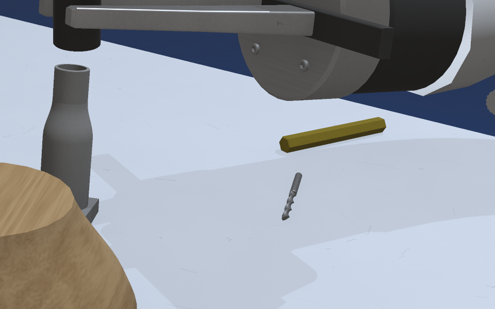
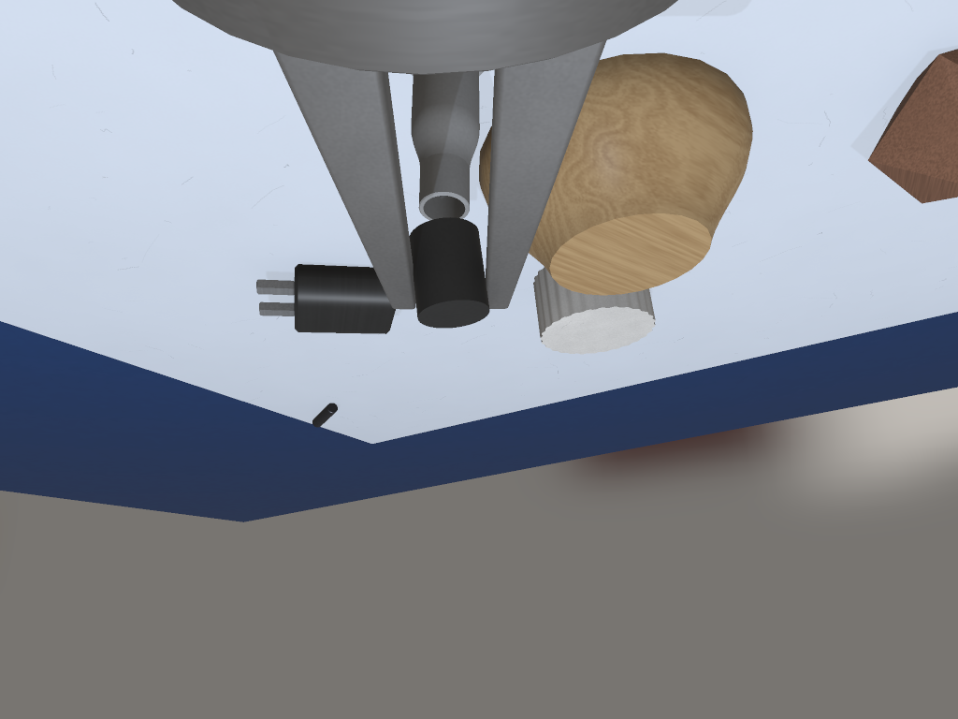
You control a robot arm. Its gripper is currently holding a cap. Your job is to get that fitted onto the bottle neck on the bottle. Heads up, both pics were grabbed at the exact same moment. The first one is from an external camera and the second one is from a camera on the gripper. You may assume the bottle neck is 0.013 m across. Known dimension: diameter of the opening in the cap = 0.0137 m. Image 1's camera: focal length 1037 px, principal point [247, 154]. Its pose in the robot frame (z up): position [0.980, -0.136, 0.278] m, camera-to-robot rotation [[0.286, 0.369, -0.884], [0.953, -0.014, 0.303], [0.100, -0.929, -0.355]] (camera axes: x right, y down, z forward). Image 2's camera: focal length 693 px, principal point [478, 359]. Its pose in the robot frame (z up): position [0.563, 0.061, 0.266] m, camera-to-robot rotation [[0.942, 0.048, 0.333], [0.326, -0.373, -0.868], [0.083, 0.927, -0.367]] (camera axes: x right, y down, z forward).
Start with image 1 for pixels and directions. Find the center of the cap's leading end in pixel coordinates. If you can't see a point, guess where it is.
[76, 43]
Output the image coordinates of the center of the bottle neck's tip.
[72, 67]
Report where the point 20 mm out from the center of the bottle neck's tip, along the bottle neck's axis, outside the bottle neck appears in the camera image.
[75, 13]
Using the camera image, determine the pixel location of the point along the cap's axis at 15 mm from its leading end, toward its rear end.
[77, 4]
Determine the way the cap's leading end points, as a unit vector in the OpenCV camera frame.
[-0.08, 0.90, 0.42]
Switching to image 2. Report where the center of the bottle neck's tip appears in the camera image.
[444, 209]
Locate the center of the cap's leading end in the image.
[444, 234]
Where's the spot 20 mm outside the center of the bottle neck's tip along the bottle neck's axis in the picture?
[443, 276]
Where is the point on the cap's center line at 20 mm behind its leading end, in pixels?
[453, 309]
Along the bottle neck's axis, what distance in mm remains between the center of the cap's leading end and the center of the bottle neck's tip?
8.8 mm
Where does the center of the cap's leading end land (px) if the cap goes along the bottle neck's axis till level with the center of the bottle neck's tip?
[444, 206]
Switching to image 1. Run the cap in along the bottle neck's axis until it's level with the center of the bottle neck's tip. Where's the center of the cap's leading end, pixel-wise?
[75, 67]
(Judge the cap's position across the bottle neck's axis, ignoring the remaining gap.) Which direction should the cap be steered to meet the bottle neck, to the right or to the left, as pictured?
It should be steered to the left.
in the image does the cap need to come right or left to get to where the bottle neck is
left
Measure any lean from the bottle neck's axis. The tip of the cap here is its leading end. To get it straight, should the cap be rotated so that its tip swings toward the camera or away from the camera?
Toward the camera
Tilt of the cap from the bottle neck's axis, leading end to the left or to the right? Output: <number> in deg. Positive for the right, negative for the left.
3
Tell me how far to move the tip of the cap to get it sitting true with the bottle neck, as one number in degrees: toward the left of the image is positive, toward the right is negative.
3°
